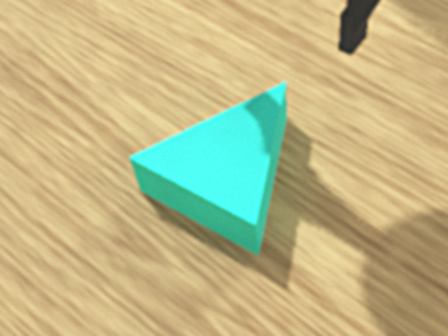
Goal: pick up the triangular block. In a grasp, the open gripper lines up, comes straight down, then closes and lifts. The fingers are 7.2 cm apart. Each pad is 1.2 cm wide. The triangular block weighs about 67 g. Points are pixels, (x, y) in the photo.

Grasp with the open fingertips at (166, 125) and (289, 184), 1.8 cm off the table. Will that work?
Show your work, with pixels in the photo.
Way in: clear.
The fingers overlap it by 0.8 cm from their tips.
Width at the pads: 4.9 cm
Once gripped, the pads press on it about 25° from head-on.
Weight: about 67 g
Center of mass: (226, 168), 0.4 cm horizontally from the middle of where it's gripped
The pads can hold that.
Answer: Yes
